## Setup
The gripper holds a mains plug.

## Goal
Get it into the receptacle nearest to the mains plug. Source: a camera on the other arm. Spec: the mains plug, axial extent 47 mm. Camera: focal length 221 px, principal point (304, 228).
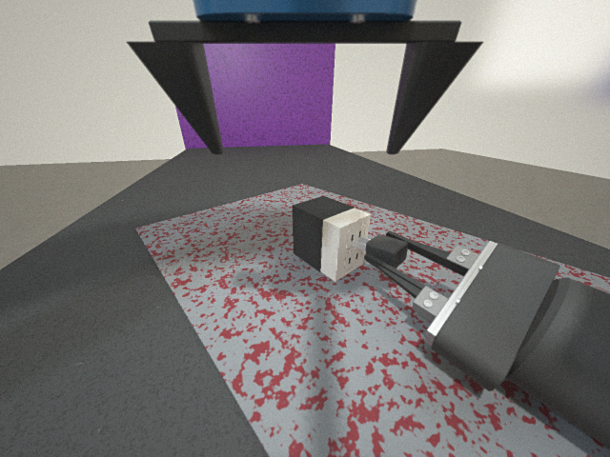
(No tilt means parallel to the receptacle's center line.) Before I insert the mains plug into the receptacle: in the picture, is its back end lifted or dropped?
Lifted
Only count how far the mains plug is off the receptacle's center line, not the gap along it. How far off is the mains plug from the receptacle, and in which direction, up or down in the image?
4.6 mm down
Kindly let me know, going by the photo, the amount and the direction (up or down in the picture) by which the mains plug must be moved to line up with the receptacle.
Up, 4.6 mm
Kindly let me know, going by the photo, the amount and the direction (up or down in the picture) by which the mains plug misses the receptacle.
Down, 4.6 mm
